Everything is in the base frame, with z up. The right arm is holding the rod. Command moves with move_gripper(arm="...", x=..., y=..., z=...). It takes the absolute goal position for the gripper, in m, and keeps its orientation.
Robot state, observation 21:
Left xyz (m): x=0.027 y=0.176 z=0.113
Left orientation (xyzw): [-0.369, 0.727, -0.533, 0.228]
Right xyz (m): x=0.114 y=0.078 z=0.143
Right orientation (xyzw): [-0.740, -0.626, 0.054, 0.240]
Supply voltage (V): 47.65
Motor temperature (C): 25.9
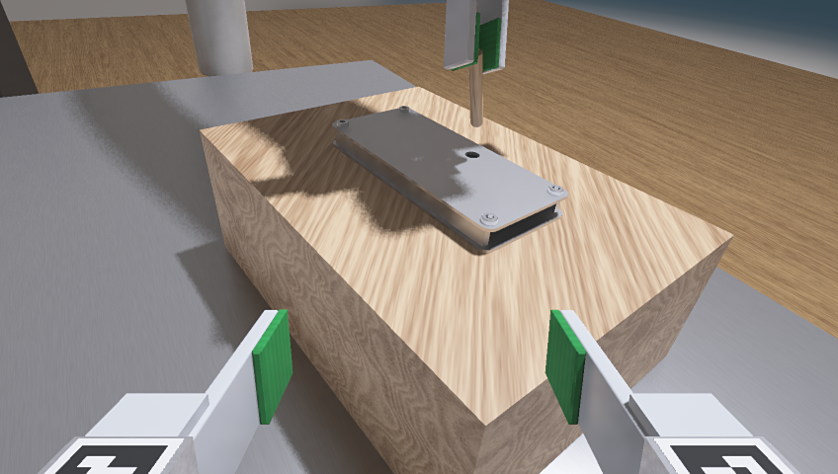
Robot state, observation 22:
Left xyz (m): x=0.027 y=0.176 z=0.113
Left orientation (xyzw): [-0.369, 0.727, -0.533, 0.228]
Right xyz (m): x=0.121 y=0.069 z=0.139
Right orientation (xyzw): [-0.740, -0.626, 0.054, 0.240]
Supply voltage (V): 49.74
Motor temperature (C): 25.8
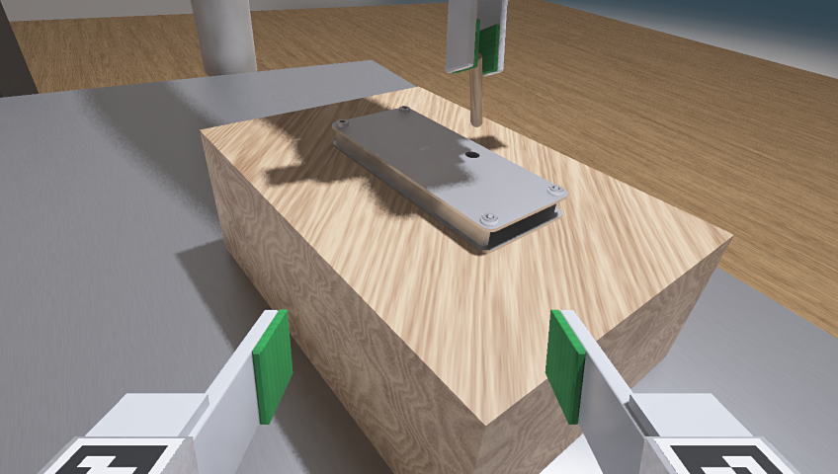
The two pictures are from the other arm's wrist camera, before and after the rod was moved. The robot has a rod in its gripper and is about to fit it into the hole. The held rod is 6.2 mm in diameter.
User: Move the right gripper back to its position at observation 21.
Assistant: move_gripper(arm="right", x=0.114, y=0.078, z=0.143)
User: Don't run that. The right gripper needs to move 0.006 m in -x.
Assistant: move_gripper(arm="right", x=0.115, y=0.069, z=0.139)
